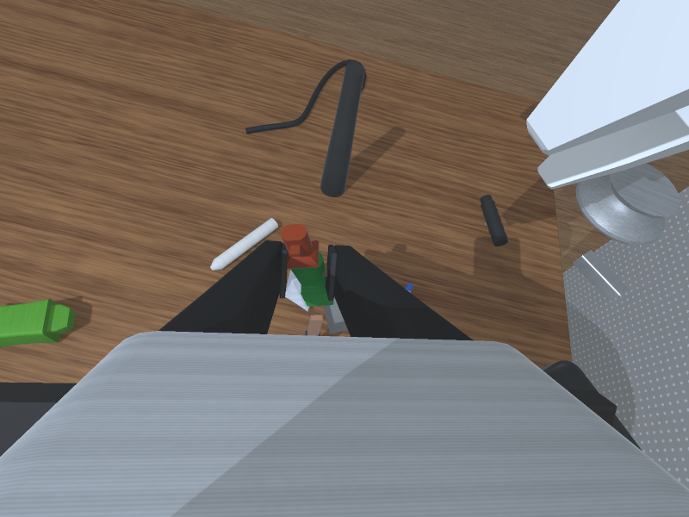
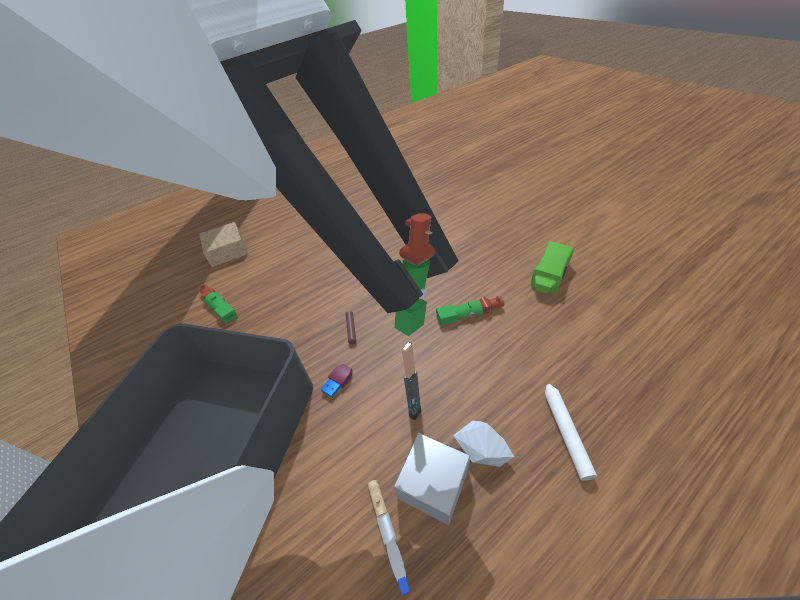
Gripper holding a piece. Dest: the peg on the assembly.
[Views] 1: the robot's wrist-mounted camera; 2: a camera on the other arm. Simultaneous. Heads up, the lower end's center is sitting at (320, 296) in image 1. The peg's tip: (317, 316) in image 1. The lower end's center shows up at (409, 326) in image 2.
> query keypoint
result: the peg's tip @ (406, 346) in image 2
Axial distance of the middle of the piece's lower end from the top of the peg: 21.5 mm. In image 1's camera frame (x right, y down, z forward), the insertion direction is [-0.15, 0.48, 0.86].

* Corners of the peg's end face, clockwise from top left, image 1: (311, 315), (322, 314), (322, 318), (311, 319)
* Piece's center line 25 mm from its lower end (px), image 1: (311, 276)
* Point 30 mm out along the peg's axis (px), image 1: (322, 296)
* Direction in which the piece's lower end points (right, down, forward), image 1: [0.10, 0.47, 0.88]
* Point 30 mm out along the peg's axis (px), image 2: (403, 313)
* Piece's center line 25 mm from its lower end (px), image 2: (413, 289)
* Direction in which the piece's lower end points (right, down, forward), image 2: [-0.07, 0.81, 0.58]
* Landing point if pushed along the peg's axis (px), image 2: (411, 348)
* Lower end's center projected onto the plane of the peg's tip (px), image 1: (316, 311)

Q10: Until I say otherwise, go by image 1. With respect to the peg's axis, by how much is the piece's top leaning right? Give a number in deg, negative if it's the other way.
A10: -14

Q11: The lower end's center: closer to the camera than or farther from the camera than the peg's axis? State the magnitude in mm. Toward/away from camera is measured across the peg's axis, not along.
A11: 3 mm farther

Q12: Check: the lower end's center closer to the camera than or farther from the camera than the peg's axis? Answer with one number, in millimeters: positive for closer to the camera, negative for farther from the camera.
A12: -3

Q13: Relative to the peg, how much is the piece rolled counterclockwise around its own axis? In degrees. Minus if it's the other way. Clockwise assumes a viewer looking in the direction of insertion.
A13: -3

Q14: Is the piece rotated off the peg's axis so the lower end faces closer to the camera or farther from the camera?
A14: Farther

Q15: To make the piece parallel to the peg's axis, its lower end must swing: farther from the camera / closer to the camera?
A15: Closer

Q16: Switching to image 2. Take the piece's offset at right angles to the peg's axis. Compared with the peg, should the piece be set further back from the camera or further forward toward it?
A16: Further back

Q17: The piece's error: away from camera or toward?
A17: Toward the camera.
